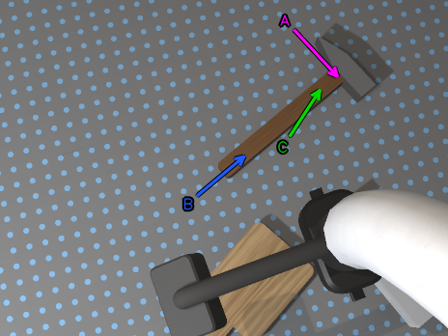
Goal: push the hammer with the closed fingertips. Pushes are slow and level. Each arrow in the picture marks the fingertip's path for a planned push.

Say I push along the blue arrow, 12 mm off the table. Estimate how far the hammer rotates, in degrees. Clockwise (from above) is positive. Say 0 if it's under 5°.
0
